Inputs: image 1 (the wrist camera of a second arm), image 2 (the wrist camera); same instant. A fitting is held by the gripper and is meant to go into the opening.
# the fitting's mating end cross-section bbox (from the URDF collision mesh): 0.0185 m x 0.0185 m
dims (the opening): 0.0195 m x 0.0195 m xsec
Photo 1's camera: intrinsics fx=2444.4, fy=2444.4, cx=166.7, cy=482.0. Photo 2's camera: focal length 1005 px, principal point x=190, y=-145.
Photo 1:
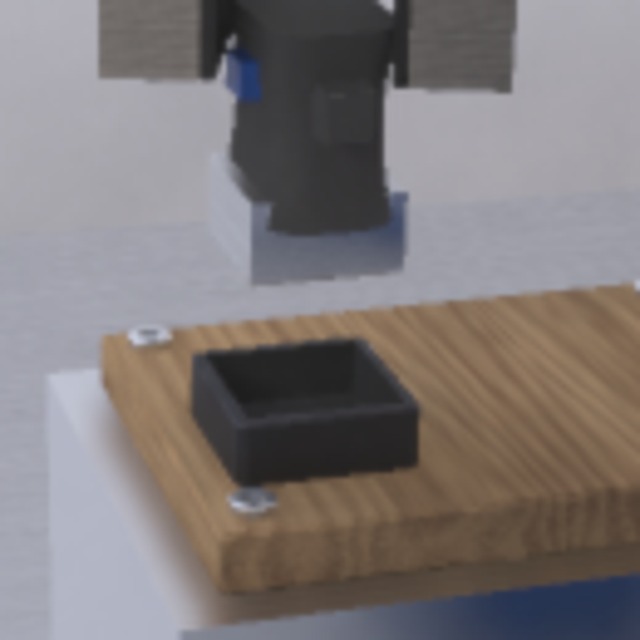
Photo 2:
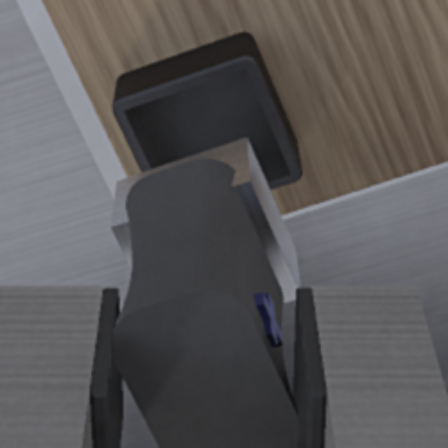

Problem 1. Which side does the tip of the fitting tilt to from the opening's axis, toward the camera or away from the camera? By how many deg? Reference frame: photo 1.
0 degrees
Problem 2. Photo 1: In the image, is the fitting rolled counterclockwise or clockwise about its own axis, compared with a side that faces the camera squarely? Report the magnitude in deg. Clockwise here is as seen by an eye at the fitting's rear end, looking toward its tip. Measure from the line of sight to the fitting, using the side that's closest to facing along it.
counterclockwise, 18 degrees
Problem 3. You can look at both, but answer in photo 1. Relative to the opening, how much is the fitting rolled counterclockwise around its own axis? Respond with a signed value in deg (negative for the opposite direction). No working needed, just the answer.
0
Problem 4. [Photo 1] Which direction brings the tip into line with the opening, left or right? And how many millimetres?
right, 0.2 mm
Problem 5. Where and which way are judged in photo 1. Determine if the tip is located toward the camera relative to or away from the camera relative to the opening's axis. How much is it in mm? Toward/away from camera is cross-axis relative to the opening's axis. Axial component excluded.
away, 0.1 mm
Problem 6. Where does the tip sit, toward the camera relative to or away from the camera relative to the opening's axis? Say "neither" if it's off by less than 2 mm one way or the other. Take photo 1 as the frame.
neither
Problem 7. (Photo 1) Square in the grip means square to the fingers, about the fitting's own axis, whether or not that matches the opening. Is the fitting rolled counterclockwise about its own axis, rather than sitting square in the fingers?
yes
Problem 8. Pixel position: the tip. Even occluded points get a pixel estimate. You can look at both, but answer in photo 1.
x=304, y=253
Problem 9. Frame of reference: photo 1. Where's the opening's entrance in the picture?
x=303, y=378
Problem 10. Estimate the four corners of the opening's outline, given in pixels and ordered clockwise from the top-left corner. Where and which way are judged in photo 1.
x=205, y=355, x=354, y=340, x=405, y=402, x=248, y=419
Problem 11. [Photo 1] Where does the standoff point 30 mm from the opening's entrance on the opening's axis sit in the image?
x=309, y=141
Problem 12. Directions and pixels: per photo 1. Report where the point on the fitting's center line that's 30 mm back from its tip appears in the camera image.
x=310, y=4
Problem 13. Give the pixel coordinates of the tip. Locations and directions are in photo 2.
x=207, y=211
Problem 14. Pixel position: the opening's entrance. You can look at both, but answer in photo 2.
x=208, y=143
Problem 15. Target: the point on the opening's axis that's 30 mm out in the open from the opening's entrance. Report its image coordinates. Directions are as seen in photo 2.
x=209, y=284
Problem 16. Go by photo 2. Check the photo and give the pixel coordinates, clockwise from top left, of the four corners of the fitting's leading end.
x=121, y=179, x=244, y=137, x=290, y=242, x=171, y=280
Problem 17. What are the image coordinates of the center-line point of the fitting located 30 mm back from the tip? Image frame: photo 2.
x=208, y=391
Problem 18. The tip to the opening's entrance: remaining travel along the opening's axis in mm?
16.1 mm
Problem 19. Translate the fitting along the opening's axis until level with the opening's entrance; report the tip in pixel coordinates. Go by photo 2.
x=206, y=142
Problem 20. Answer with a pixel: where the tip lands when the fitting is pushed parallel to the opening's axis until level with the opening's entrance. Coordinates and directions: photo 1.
x=301, y=378
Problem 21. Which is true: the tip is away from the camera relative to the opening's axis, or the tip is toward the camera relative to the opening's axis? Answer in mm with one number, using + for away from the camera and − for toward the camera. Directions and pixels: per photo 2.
0.0
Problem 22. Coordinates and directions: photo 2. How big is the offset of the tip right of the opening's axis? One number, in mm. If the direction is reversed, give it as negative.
-0.3
